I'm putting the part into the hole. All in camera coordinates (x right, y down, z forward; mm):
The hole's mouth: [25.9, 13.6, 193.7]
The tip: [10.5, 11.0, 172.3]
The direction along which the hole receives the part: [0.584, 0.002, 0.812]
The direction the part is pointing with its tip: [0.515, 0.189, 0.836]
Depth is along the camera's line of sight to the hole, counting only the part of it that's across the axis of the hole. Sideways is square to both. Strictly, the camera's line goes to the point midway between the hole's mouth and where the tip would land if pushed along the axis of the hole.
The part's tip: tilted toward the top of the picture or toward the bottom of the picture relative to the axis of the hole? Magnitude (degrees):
Down, 10 degrees
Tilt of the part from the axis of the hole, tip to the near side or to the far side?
Far side
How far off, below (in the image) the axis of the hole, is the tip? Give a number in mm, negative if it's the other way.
-2.5
